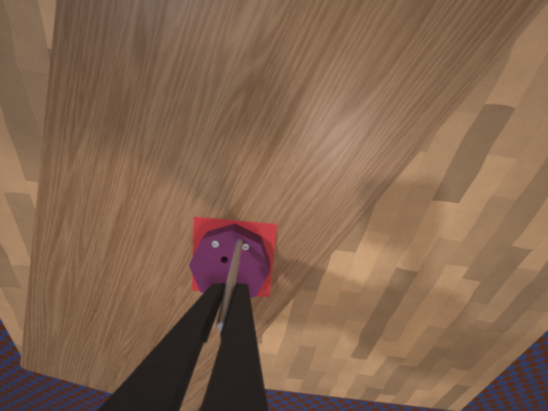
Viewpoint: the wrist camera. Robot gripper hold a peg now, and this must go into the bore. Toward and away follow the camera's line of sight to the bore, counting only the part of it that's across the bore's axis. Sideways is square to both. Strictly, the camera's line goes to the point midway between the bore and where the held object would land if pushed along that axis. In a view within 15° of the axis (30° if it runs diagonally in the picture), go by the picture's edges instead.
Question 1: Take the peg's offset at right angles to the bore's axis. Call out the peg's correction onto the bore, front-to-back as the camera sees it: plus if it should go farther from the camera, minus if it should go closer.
+17.0 mm

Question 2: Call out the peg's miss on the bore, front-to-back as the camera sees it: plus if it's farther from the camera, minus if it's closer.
-17.0 mm

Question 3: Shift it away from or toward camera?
Away

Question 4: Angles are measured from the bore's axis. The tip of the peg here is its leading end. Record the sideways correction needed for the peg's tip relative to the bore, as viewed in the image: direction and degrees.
Right, 4°

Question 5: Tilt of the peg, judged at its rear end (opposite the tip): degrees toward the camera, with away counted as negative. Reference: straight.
-6°

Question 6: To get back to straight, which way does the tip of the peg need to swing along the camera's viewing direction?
Away from the camera

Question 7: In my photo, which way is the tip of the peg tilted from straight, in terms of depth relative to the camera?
Toward the camera

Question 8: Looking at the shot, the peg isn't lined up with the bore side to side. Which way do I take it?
Left

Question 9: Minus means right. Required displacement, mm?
5.2 mm
